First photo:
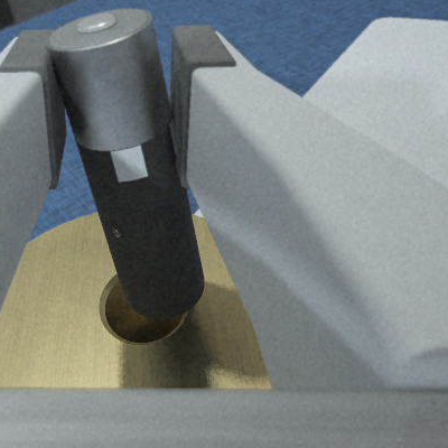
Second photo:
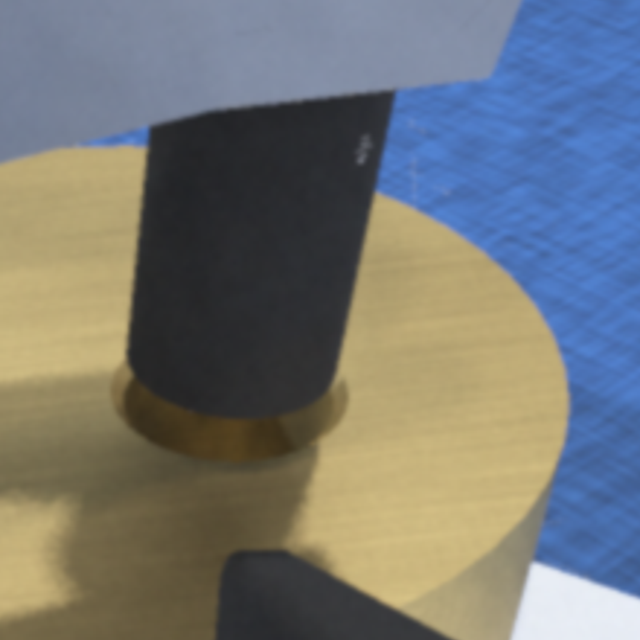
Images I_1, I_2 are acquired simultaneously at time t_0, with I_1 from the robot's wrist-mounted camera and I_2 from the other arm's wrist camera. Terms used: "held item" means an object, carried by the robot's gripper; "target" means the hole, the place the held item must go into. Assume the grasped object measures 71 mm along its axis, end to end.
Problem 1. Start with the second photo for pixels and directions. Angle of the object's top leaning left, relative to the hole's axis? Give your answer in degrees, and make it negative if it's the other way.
-3
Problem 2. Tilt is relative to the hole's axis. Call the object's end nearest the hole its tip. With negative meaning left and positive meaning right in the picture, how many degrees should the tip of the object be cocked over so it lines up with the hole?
3°
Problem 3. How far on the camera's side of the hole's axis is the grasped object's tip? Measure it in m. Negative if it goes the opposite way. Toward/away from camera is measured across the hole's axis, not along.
+0.0071
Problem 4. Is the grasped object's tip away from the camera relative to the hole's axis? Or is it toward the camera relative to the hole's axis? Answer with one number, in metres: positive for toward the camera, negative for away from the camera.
+0.0071
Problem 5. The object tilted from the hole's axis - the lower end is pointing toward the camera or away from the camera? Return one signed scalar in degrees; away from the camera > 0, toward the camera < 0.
-1
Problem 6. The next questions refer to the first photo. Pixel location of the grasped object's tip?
(163, 284)
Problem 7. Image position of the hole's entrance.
(143, 300)
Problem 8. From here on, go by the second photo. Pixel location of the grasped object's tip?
(230, 360)
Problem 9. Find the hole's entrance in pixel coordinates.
(228, 390)
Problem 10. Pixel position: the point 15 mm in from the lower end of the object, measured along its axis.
(251, 226)
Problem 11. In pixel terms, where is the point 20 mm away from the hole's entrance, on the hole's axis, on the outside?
(243, 222)
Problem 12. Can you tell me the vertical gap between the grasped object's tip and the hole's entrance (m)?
0.0086 m
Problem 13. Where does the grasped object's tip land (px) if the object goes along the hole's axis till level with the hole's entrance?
(224, 429)
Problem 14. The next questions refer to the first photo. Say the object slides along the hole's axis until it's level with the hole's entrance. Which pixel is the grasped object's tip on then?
(168, 305)
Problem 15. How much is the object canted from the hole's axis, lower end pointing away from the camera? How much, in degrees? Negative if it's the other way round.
-3
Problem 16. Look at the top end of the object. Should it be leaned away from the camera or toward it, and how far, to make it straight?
Toward the camera, 3 degrees
